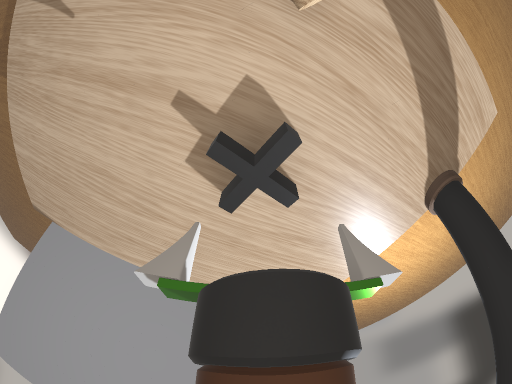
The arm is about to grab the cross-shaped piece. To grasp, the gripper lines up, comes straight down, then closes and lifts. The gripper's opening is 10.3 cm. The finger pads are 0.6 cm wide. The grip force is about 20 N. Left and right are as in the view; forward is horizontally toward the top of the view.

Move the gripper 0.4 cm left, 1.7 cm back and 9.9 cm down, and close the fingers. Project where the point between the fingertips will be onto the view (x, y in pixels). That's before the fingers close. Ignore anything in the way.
(263, 172)

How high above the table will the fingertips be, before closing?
1.4 cm

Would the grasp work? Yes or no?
Yes

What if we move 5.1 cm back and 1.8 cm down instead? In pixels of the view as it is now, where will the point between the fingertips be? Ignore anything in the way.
(267, 248)

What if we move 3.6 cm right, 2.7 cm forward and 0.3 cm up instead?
(328, 200)

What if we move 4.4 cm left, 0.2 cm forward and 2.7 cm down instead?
(216, 199)

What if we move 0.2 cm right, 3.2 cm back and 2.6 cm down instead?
(269, 229)

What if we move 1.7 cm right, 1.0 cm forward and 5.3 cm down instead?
(287, 174)

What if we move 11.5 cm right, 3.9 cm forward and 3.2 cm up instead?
(444, 214)

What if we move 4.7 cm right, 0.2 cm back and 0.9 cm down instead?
(329, 219)

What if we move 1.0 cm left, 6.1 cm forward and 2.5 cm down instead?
(257, 132)
